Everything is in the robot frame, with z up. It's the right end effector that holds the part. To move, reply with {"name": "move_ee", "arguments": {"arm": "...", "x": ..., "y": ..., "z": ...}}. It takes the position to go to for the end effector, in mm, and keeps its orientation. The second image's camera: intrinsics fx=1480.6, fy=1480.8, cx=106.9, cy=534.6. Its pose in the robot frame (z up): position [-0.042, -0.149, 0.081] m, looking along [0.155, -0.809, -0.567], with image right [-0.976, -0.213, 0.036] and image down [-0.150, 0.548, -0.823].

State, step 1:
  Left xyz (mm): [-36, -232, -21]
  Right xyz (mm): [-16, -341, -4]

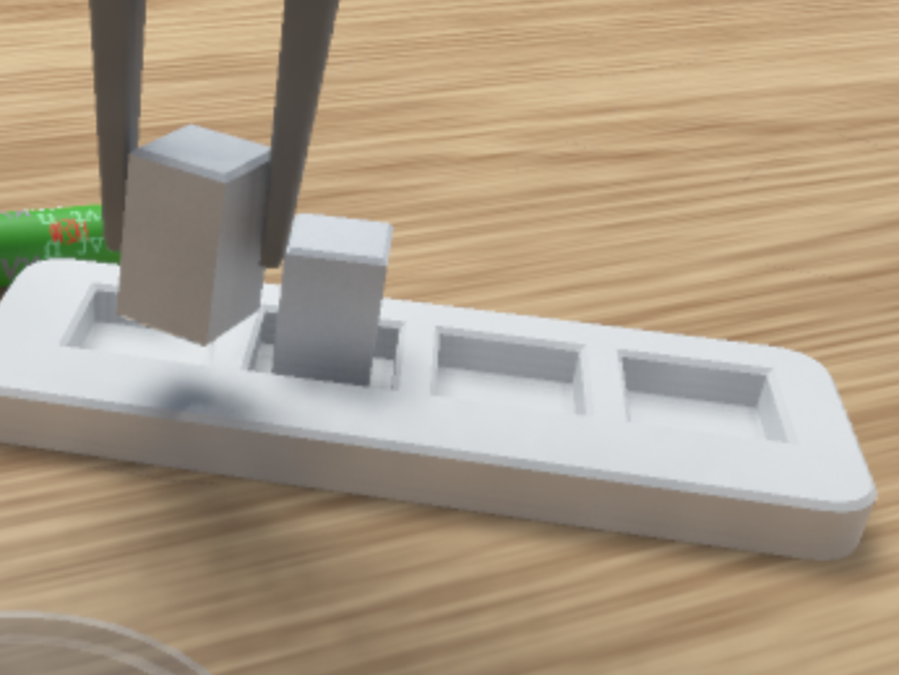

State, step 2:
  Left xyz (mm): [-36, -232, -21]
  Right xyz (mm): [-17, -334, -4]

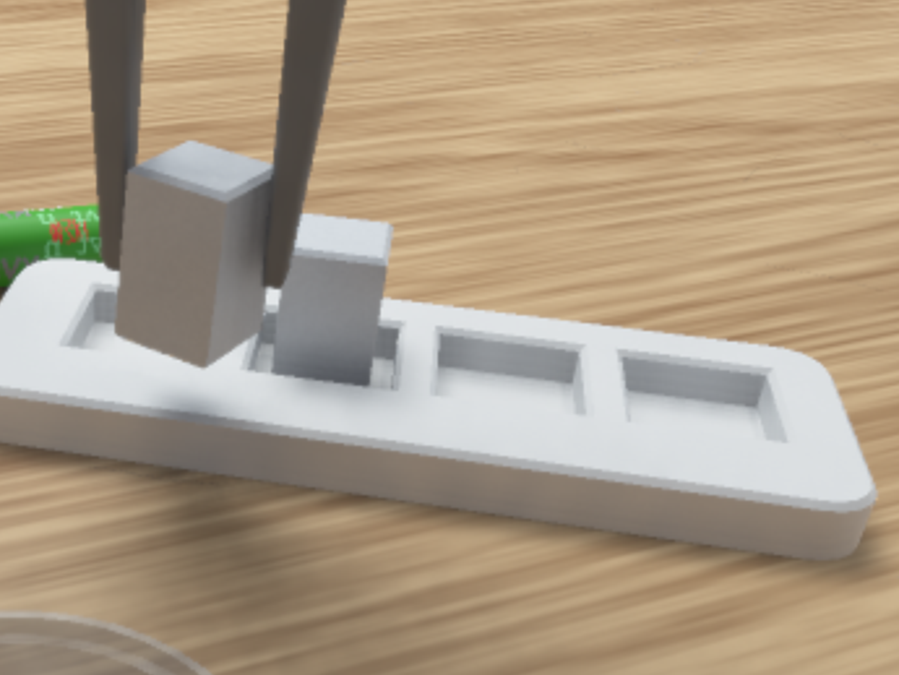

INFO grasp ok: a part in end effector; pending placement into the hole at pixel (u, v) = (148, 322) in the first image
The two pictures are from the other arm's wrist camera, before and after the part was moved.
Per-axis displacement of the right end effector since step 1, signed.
[-1, 7, 0]
